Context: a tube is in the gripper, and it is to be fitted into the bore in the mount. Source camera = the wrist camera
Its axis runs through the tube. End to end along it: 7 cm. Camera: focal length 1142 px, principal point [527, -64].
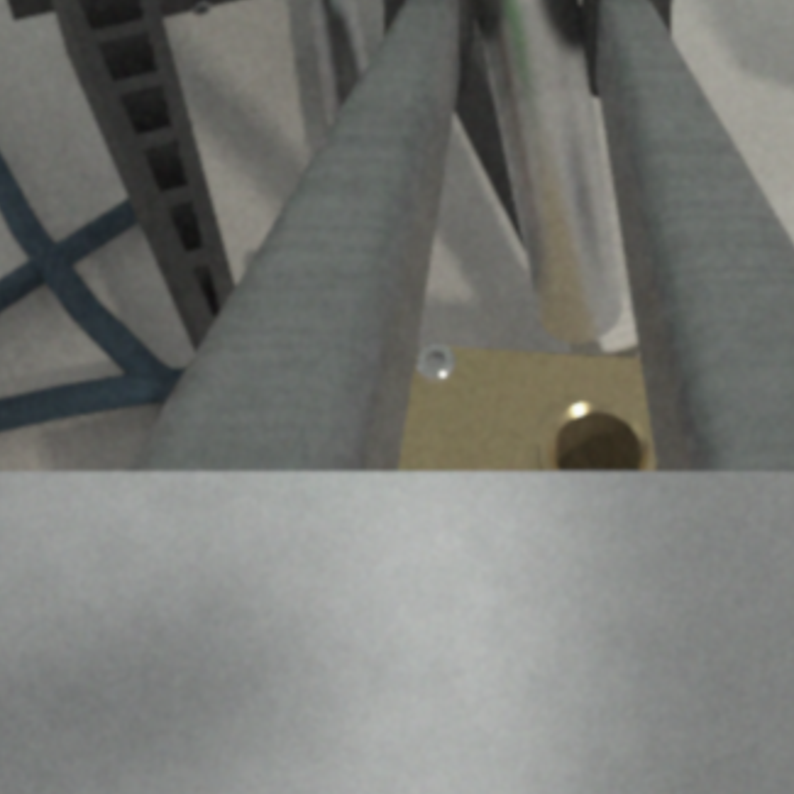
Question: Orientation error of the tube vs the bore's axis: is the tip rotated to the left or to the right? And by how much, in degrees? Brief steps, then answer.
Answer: Tip at [580, 307]
50 mm back along its center line: [535, 46]
If it were straight, that would be at [589, 42]
The difference has a component of 53.6 px to the left
At about 7.94 px/mm, that's 53.6 / 7.94 = 6.8 mm
Its rear end leans asin(6.8 / 50) = 8° that way, so its tip points to the right
=> 8 deg right
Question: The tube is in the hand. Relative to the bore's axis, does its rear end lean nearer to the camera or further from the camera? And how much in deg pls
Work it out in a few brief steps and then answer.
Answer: If it were straight, the tube would be seen about 39° from end-on
It's seen about 39° from end-on
Its rear end leans 39 - 39 = 0°
=> 0 deg
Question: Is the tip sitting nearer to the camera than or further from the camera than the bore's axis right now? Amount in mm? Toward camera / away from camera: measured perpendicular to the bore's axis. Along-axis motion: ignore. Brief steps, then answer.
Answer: Tip at [580, 307], bore at [597, 447]
Gap along the axis ≈ 25.4 mm
Pushed straight in, it lands at [576, 411]
Its miss has a component of 34.5 px further from the camera
Scale that way ≈ 5.67 px/mm
Offset = 34.5 / 5.67 = 6.1 mm
=> 6.1 mm further
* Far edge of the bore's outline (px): [599, 408]
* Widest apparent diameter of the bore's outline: 90 px
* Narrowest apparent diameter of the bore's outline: 81 px
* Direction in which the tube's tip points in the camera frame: [0.14, 0.83, 0.54]
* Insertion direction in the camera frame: [0.00, 0.84, 0.54]
